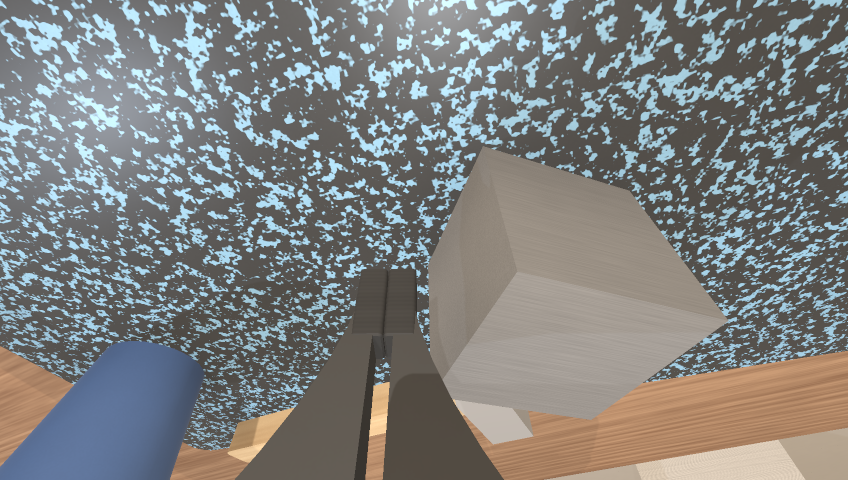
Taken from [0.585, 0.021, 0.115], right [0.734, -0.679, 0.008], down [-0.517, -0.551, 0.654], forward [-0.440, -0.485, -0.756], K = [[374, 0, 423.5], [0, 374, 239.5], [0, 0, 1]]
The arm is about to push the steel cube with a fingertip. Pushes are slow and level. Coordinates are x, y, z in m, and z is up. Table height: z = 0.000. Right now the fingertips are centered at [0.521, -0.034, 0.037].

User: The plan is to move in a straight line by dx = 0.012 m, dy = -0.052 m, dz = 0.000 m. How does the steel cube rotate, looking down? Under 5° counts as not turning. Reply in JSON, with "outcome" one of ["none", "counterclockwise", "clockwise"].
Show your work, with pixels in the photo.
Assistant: The push goes from [389, 281] to [519, 337].
In the photo, it goes mostly right.
The center of mass is at [537, 285]. Projected to the push's height, it's at [544, 304].
The push's line passes below the center of mass.
Pushing right, below the center of mass, turns it counterclockwise.
Answer: {"outcome": "counterclockwise"}

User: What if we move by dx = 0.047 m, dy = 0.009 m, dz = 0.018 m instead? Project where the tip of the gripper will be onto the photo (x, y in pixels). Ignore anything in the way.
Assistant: [514, 214]

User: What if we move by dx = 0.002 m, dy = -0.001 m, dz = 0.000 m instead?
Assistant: [396, 278]
